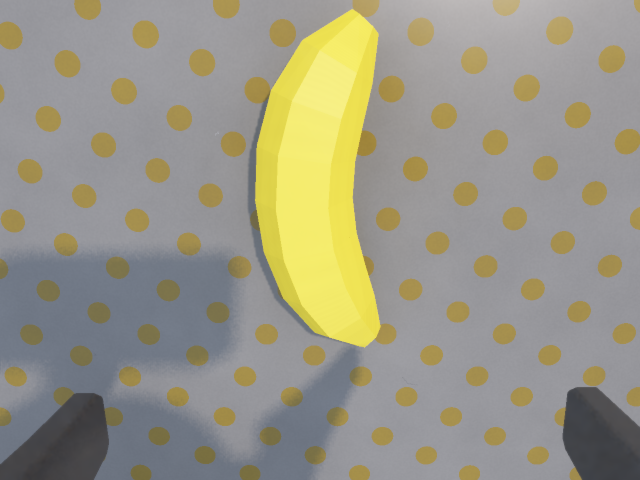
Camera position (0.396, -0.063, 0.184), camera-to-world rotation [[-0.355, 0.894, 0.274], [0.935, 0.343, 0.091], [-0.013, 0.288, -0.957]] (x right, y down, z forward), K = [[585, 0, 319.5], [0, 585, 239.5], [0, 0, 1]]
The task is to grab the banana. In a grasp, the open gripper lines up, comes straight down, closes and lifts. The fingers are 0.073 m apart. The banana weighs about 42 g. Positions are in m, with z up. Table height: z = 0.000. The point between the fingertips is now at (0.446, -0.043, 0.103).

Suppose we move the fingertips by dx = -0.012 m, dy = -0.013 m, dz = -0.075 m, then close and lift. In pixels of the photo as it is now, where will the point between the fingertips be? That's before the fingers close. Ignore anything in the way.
(304, 208)

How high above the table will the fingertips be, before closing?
0.028 m

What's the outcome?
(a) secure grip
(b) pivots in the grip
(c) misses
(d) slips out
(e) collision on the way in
c

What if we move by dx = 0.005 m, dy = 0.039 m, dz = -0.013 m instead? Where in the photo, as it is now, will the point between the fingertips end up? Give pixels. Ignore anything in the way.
(514, 465)

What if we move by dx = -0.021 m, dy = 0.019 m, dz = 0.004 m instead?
(507, 357)

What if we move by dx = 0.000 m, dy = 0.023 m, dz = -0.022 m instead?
(441, 390)
